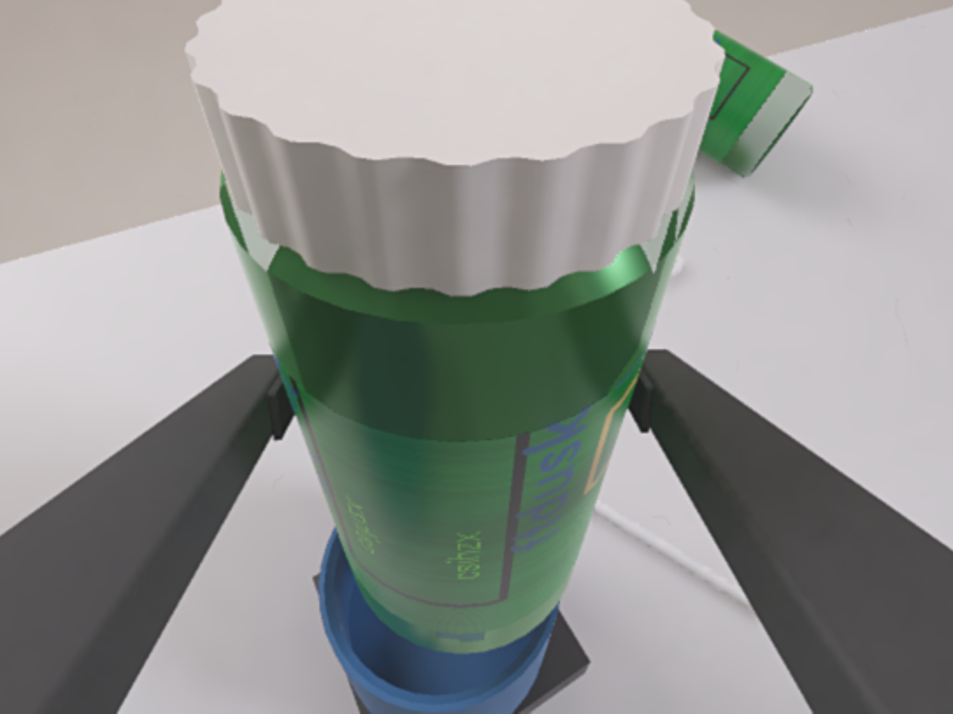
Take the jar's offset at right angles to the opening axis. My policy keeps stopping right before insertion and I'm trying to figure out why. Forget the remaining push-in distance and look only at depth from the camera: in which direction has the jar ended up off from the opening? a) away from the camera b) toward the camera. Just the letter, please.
a
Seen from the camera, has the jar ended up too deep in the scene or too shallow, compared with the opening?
Too deep
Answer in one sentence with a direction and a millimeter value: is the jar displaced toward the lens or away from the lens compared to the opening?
It is displaced 0.8 mm away from the lens.
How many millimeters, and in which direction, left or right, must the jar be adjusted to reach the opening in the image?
5.7 mm, left
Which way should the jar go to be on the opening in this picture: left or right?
left
